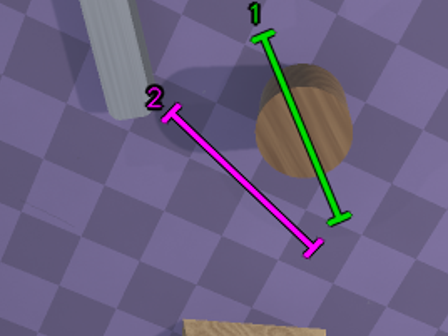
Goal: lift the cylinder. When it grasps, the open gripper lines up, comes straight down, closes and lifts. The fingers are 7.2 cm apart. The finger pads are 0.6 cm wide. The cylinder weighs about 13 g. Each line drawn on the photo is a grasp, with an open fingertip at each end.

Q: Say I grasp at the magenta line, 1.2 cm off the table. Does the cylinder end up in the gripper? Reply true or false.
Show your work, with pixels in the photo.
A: Open fingertips: (171, 113) and (313, 248)
Way in: clear.
Between the pads: nothing. They close 1.4 cm to the side of it.
Answer: false
